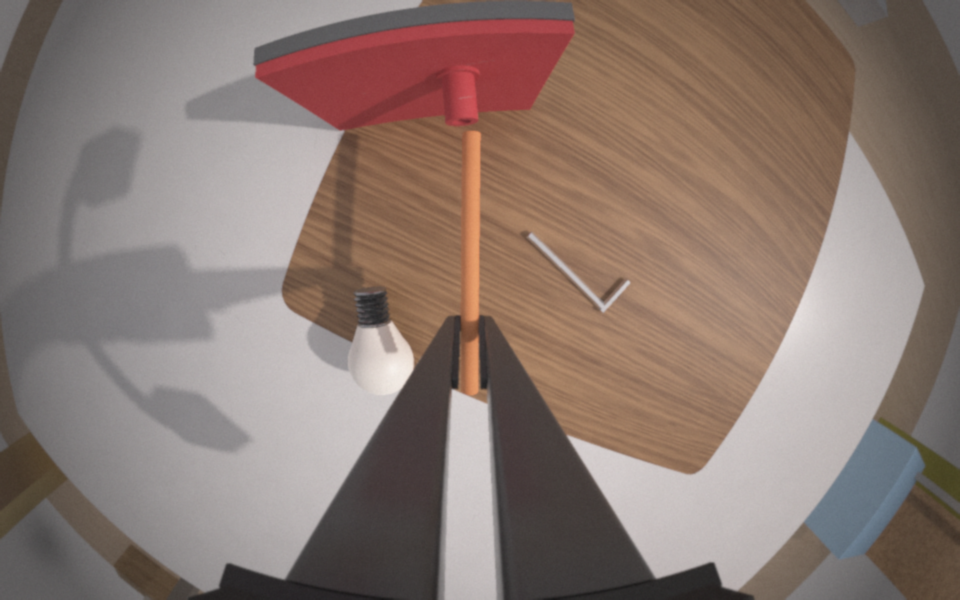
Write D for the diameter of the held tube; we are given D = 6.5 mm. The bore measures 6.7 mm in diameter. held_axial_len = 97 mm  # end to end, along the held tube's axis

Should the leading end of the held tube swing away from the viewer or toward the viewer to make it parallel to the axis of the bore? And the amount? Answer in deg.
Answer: Toward, 3°

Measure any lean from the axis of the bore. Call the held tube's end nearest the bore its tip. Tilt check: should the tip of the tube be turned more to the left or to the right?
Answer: left

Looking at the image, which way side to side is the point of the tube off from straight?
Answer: Right

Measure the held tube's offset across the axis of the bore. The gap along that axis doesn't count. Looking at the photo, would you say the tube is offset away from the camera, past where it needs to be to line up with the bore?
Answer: Yes

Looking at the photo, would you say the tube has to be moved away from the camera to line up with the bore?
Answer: No
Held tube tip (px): (471, 133)
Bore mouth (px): (461, 121)
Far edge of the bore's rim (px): (462, 124)
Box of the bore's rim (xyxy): [452, 119, 471, 124]
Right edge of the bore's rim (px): (471, 121)
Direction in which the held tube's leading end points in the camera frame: [0.01, -0.98, -0.17]
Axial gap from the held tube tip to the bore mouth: 4 mm
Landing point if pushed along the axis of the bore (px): (470, 122)
